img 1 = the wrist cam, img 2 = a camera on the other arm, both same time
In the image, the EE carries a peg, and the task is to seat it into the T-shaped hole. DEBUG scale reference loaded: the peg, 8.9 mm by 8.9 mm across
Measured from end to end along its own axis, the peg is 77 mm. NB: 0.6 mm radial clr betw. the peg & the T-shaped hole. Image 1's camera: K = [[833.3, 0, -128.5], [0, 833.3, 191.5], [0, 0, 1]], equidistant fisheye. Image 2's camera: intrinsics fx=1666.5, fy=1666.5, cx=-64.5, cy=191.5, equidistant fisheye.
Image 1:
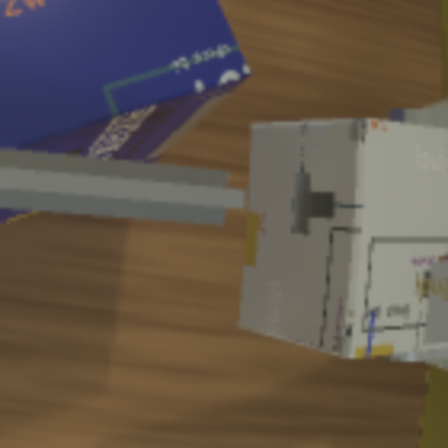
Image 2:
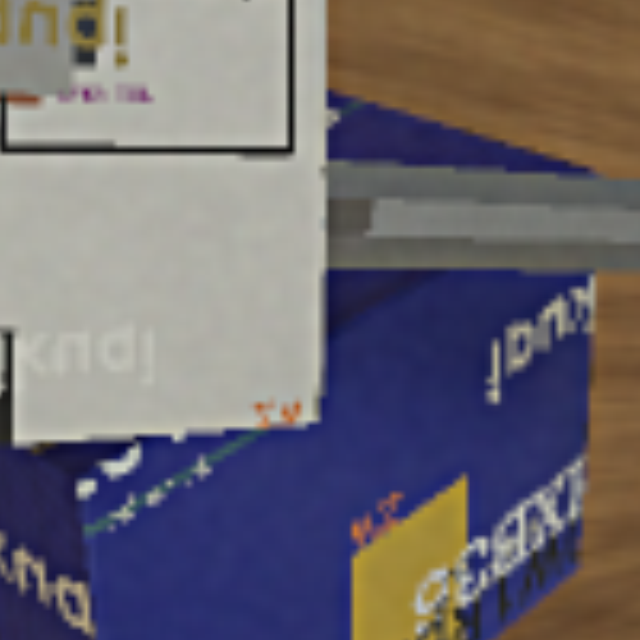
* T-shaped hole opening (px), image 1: (313, 204)
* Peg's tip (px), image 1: (231, 198)
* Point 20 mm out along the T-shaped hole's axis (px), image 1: (219, 199)
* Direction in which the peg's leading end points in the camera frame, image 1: [0.99, 0.08, 0.11]
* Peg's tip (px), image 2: (337, 215)
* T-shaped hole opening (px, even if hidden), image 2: (253, 217)
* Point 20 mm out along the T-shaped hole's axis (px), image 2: (464, 215)
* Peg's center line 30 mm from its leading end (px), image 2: (577, 223)
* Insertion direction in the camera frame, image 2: [-0.94, 0.00, -0.34]
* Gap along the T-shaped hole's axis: 12.2 mm
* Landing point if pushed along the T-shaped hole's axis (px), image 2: (207, 216)
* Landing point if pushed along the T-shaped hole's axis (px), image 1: (286, 201)
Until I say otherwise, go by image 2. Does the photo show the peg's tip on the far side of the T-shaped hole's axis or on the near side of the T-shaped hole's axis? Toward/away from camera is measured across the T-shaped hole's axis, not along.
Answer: Far side
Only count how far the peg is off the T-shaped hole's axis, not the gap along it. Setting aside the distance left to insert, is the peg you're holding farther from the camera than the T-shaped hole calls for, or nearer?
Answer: Farther
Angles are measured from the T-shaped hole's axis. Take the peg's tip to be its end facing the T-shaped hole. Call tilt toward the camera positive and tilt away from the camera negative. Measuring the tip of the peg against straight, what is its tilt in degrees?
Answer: +7°
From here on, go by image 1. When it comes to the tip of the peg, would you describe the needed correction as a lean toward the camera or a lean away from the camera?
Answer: Away
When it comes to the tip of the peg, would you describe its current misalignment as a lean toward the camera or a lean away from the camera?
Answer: Toward
